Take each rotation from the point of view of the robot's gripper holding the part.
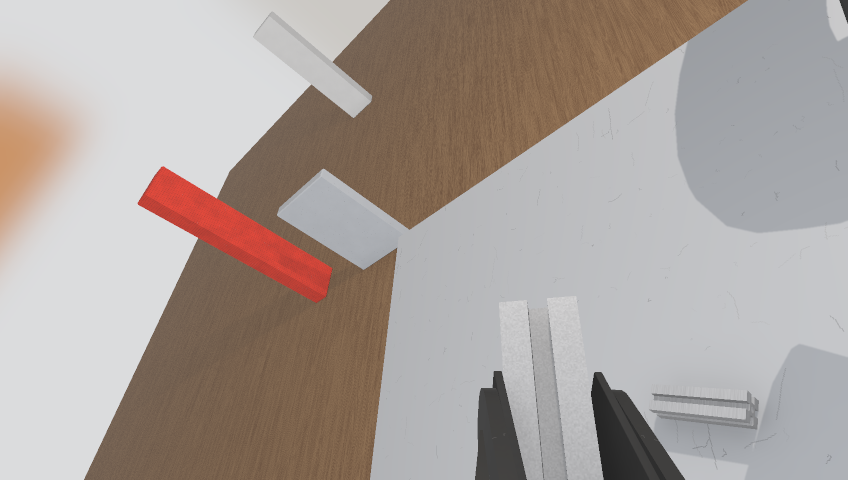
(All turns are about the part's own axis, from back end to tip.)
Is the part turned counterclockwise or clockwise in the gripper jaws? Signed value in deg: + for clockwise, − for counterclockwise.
-14
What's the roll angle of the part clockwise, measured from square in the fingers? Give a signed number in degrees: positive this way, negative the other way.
-14
